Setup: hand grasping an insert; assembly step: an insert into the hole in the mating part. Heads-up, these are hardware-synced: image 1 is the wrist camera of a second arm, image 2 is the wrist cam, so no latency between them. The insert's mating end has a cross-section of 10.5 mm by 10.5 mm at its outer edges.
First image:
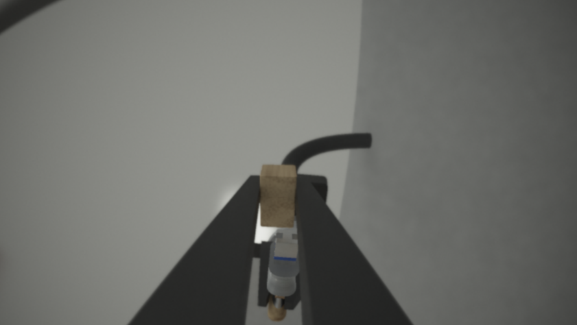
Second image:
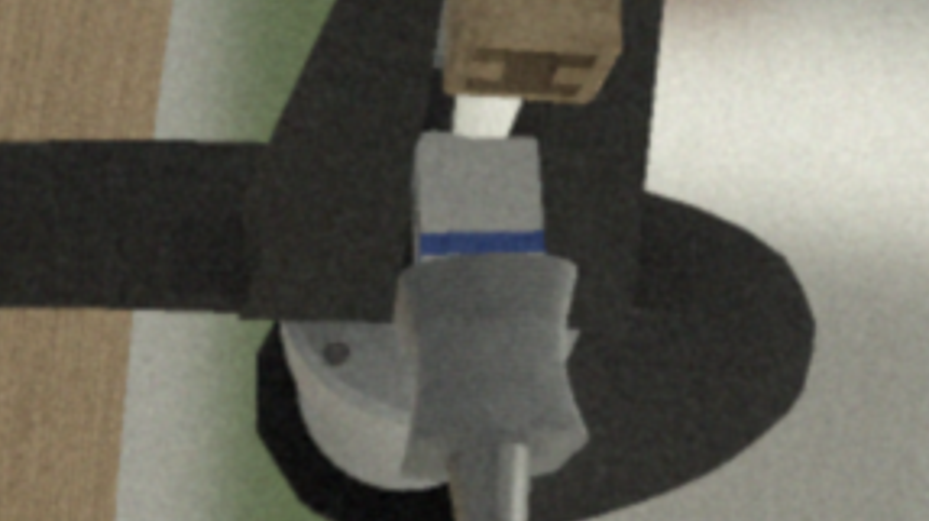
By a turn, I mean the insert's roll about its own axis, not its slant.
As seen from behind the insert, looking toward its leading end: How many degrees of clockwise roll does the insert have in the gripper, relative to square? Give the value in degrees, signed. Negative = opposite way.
6.8
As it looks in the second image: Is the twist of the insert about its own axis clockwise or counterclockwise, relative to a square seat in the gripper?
clockwise
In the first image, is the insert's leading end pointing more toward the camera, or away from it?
toward
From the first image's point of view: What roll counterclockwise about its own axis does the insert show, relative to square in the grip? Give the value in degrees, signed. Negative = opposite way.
6.8
